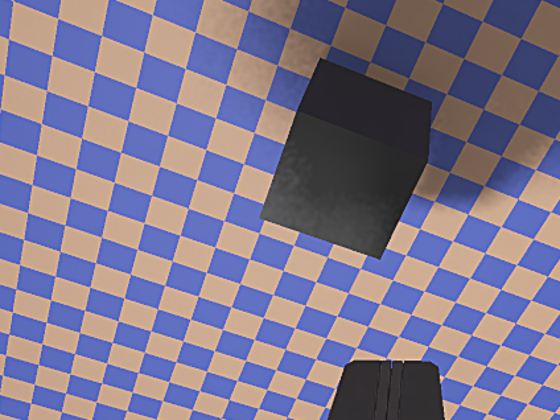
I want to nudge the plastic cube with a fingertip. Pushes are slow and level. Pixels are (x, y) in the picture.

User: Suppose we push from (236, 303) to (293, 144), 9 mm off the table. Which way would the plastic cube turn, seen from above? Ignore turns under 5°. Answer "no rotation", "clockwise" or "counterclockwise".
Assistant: clockwise
